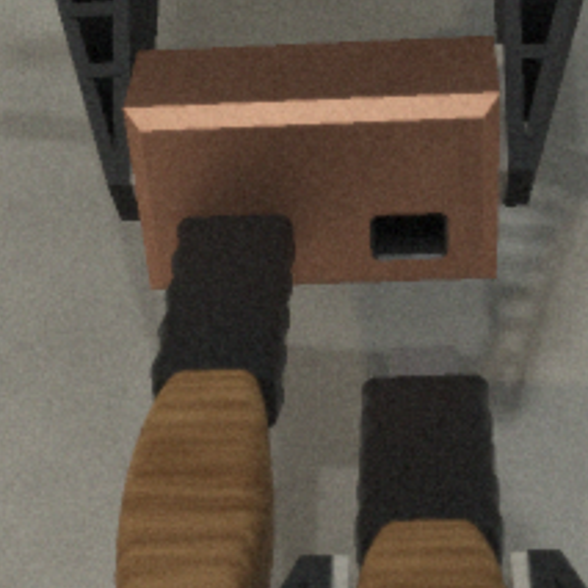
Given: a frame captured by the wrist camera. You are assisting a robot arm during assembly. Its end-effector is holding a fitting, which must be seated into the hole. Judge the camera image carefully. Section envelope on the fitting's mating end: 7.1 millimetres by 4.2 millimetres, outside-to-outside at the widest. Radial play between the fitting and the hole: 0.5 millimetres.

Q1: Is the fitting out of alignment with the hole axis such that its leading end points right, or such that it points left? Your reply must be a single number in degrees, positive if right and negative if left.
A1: 0
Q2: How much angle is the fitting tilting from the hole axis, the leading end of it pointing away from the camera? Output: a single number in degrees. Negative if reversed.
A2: 11
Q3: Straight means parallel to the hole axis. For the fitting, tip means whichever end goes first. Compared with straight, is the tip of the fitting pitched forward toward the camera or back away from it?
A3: The tip is pitched back away from the camera.
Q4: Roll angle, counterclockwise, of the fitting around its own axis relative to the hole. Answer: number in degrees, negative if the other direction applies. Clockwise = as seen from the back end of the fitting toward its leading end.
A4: 0
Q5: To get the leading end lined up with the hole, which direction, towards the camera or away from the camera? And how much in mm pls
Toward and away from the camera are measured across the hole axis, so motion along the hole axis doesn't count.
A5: towards, 8.0 mm
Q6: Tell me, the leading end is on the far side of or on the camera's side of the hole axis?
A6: far side
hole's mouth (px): x=409, y=236
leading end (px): x=424, y=362
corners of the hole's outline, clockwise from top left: x=372, y=218, x=444, y=215, x=445, y=255, x=374, y=257
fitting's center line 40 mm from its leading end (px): x=429, y=552
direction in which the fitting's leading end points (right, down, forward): [0.05, -0.52, 0.85]
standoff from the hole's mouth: 13.2 mm
